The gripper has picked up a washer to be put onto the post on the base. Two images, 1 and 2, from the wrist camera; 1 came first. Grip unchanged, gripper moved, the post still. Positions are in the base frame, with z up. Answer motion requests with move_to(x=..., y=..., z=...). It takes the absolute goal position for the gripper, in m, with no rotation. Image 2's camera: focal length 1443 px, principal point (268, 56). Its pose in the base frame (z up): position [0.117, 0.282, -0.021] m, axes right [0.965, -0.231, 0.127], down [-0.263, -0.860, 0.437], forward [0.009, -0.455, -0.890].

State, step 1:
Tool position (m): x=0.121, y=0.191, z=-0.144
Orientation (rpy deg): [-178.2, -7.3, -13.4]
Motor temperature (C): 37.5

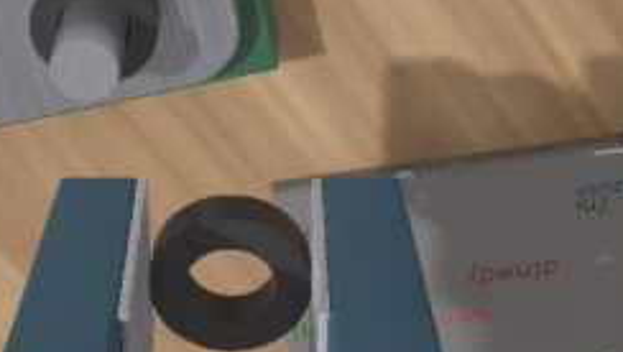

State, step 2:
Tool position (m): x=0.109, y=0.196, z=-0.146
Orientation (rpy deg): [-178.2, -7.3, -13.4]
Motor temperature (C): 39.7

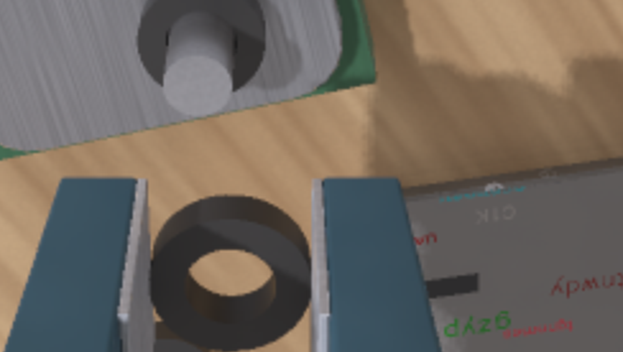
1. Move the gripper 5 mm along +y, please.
move_to(x=0.109, y=0.201, z=-0.146)

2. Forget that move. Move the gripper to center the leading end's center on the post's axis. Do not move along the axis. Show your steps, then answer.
Now at x=0.109, y=0.196, z=-0.146
Move by x=-0.004, y=0.005, z=-0.001
x: 0.109 - 0.004 = 0.105
y: 0.196 + 0.005 = 0.201
z: -0.146 - 0.001 = -0.147
Answer: move_to(x=0.105, y=0.201, z=-0.147)

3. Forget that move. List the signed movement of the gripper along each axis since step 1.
x=-0.012, y=0.005, z=-0.002
